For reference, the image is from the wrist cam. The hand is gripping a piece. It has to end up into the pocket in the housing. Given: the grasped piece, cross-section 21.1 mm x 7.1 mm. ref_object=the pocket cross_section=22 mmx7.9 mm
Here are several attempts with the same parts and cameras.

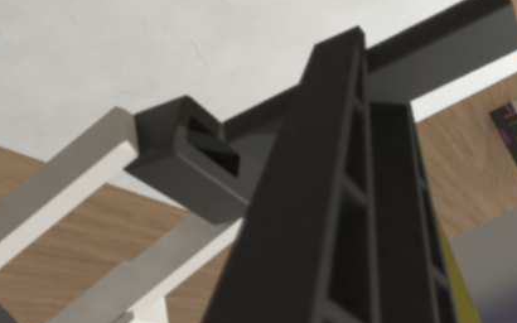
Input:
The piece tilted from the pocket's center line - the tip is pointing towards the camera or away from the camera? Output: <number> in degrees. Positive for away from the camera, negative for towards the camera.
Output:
-5
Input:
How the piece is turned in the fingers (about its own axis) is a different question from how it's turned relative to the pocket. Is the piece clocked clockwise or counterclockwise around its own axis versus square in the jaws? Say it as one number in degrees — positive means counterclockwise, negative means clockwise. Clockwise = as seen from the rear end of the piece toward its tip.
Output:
+19
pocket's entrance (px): (215, 148)

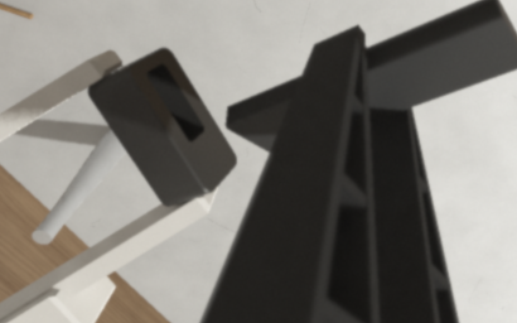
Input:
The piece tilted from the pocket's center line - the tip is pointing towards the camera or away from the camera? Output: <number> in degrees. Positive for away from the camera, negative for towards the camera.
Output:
-1
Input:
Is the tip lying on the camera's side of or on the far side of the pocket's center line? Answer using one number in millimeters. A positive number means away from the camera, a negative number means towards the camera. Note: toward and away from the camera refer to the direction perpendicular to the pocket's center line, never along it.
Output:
+6.9
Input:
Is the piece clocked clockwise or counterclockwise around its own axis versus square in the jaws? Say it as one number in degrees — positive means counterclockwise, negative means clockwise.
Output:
+13
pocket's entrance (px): (177, 102)

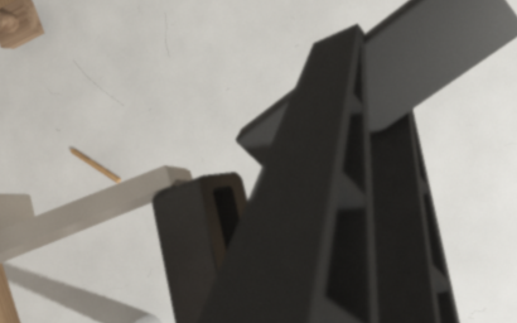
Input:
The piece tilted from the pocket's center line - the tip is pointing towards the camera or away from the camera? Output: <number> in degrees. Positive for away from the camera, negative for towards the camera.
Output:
-1
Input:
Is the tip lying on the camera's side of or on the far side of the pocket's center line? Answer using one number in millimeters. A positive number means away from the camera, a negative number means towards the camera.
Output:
+6.5
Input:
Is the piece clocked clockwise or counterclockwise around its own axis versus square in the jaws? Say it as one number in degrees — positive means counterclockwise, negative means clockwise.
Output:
-18
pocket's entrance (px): (231, 228)

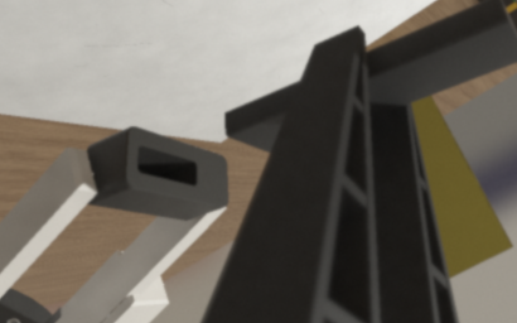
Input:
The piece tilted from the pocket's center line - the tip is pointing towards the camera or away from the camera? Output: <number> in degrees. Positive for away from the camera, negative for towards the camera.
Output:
0
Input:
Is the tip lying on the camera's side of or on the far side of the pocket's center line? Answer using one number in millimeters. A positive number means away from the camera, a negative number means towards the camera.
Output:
0.0
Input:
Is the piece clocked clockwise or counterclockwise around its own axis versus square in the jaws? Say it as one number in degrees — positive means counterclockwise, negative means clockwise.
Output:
+21
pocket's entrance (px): (169, 166)

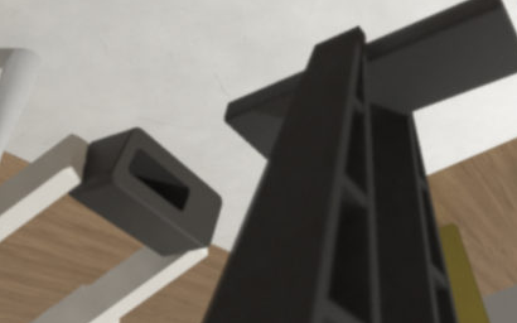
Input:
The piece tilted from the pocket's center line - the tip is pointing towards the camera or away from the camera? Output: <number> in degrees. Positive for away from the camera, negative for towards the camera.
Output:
0
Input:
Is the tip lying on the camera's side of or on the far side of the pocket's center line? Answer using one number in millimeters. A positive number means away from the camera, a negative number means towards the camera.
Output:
+6.1
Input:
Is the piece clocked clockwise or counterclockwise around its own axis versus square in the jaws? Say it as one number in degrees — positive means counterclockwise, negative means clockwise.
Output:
0
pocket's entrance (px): (161, 180)

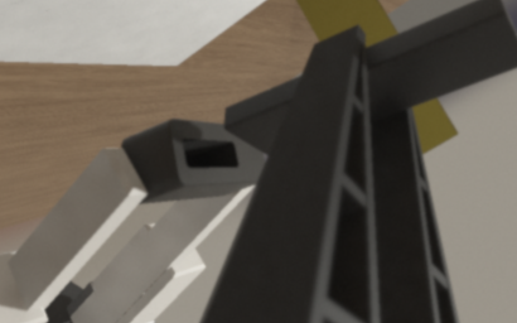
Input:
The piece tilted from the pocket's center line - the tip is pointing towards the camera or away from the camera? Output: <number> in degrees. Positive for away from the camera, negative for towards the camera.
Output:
+2
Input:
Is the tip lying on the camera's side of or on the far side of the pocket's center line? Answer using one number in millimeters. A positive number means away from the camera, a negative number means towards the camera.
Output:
+1.8
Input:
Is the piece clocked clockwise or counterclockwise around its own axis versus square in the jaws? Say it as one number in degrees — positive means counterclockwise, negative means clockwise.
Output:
+12
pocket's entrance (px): (212, 153)

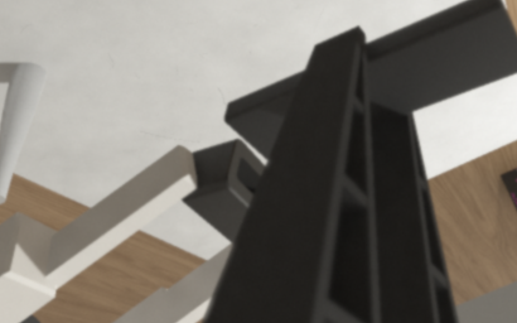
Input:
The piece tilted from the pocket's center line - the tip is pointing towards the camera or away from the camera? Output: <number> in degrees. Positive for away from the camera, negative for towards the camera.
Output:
+4
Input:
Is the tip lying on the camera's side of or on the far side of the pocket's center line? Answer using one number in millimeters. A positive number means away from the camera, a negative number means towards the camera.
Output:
-16.9
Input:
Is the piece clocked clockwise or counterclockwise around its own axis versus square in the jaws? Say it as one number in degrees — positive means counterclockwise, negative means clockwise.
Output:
0
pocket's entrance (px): (258, 186)

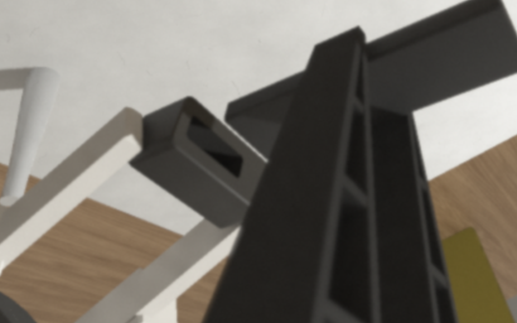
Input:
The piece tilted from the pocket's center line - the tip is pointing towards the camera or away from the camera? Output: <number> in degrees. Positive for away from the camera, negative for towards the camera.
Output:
0
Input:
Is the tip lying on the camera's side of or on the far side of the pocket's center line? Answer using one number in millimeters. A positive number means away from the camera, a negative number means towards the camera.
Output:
0.0
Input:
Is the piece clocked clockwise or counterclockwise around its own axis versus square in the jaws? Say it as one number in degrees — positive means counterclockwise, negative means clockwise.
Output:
0
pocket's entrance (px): (216, 147)
